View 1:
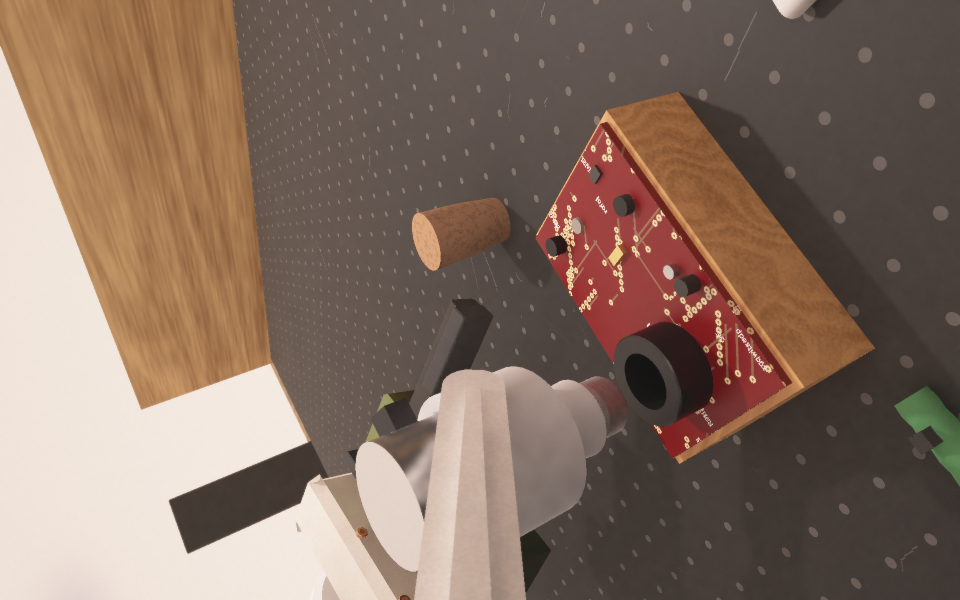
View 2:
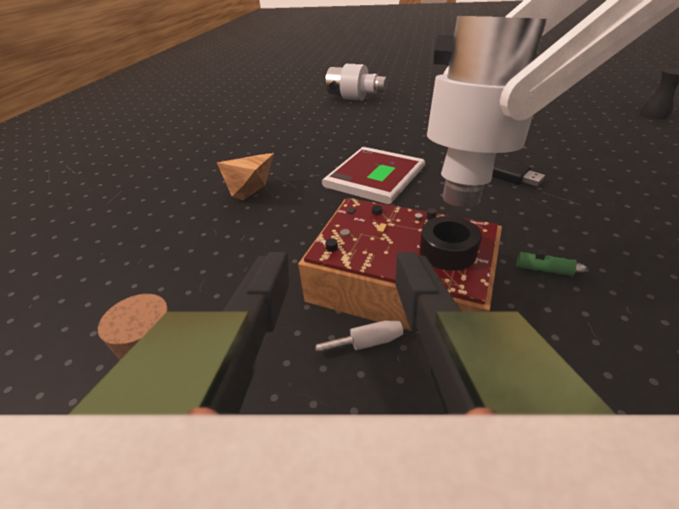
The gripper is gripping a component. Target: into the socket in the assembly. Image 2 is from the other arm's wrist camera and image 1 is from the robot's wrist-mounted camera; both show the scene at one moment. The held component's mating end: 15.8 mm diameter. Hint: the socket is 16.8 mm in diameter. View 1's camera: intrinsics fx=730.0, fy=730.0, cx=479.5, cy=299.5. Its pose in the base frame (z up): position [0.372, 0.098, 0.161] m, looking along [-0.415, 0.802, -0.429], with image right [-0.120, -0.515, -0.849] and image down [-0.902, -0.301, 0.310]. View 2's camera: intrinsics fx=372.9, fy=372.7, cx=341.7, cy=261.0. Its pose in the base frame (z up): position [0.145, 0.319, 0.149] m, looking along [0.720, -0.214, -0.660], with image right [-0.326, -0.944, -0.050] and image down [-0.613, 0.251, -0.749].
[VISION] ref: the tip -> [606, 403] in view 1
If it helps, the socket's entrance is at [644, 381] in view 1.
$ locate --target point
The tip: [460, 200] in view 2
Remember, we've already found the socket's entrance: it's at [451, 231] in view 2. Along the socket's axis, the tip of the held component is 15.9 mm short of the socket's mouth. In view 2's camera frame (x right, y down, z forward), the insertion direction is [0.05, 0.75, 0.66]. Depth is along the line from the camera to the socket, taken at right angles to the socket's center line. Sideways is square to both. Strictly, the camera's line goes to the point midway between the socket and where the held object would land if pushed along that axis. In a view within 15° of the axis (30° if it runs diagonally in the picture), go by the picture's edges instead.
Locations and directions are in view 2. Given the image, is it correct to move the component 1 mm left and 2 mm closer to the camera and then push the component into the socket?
Not yet. Tilt the component's back end 9 degrees closer to the camera, pivoting on its tip. Then make that move, and guide it straight in.
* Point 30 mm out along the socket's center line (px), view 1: [558, 422]
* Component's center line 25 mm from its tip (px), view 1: [536, 436]
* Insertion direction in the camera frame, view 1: [0.85, -0.31, 0.43]
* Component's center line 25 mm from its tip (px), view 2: [473, 142]
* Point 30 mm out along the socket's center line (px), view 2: [461, 173]
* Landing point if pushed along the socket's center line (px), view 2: [455, 229]
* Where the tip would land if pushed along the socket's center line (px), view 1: [651, 382]
